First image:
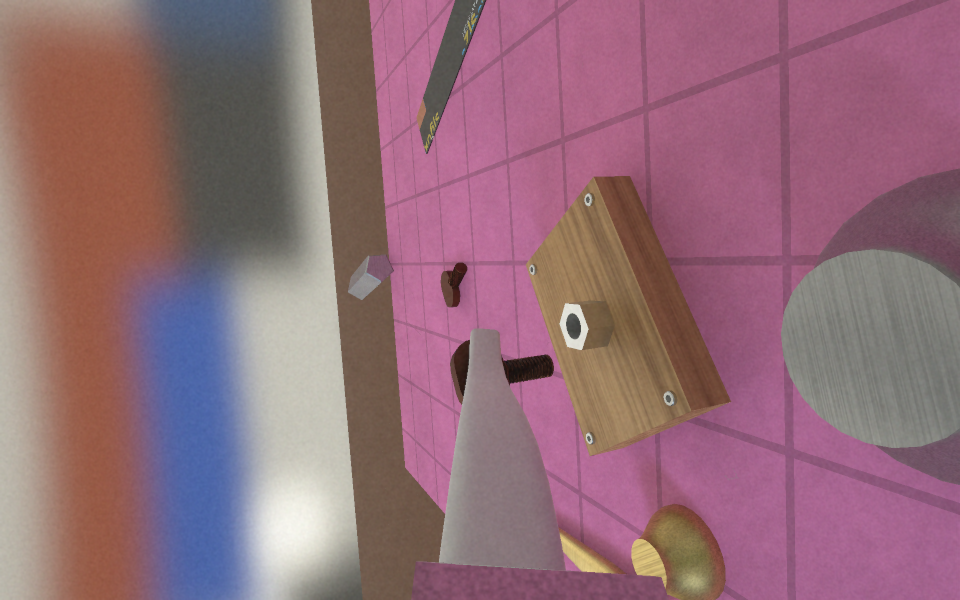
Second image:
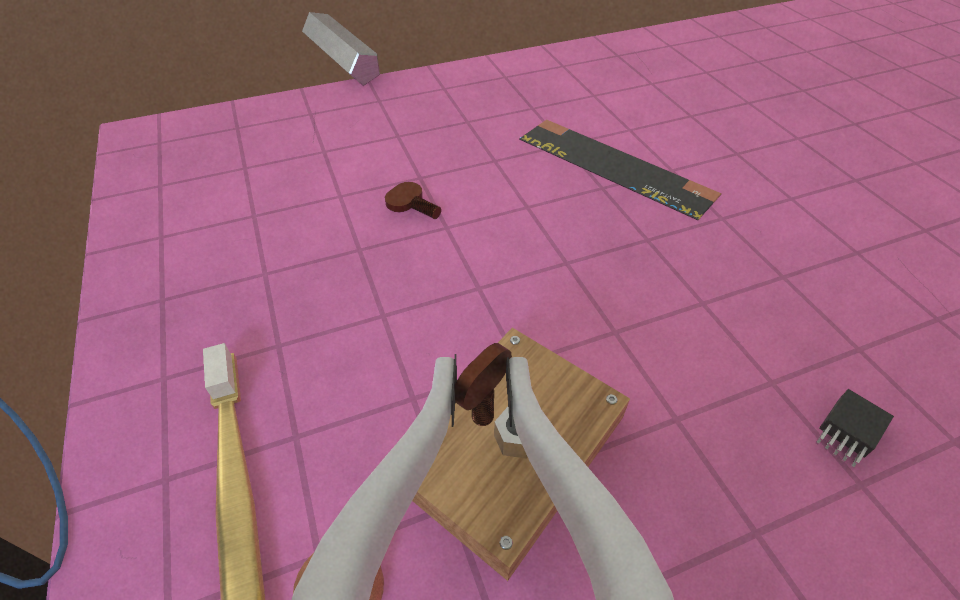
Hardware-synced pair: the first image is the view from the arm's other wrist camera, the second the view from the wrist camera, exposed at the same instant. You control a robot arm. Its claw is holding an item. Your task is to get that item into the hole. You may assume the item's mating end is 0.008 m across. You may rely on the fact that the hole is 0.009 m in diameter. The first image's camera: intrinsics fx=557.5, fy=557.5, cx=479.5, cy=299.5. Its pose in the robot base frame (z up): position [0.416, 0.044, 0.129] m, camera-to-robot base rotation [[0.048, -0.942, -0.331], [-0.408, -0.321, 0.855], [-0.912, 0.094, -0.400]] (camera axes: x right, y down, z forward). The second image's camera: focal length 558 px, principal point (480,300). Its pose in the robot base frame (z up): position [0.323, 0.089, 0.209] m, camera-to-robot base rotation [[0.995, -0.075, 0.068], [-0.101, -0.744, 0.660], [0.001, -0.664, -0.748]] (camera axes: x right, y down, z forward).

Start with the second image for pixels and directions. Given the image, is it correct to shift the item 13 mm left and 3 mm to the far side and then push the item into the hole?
Not yet. That move goes the wrong way. Shift the item 13 mm right and 3 mm to the far side. Then push it straight in.
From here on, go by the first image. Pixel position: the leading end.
(548,365)
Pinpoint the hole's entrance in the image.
(573,326)
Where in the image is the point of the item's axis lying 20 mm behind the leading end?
(494,374)
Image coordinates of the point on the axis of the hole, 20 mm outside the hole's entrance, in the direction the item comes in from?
(520,333)
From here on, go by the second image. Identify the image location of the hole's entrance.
(518,424)
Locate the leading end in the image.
(482,416)
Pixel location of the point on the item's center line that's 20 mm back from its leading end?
(482,385)
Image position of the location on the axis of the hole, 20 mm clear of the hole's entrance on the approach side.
(521,395)
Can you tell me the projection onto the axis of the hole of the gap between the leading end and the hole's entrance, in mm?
9 mm
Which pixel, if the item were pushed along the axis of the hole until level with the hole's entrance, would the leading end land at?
(482,428)
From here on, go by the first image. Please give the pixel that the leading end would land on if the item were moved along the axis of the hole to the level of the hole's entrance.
(569,362)
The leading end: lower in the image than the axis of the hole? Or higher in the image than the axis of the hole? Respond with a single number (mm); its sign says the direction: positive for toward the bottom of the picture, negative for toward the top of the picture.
12
